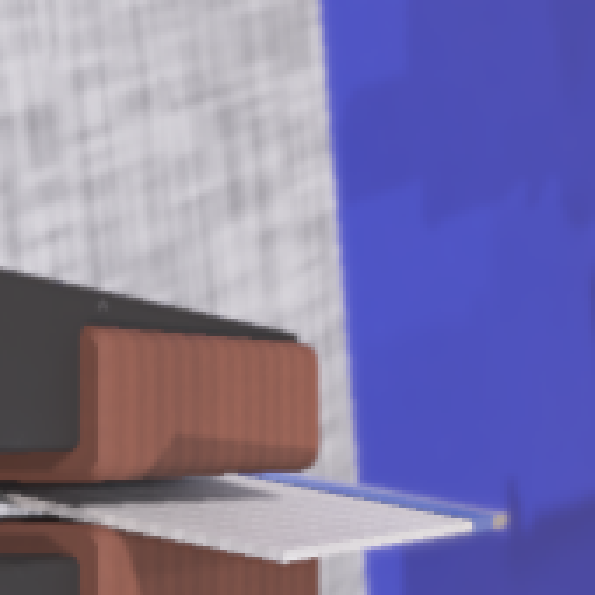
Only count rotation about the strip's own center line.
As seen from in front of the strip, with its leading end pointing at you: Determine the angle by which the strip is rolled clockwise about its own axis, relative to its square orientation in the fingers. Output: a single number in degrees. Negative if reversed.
-10

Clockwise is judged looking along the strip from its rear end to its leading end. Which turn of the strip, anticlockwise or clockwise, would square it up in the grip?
anticlockwise

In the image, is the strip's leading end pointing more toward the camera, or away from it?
away
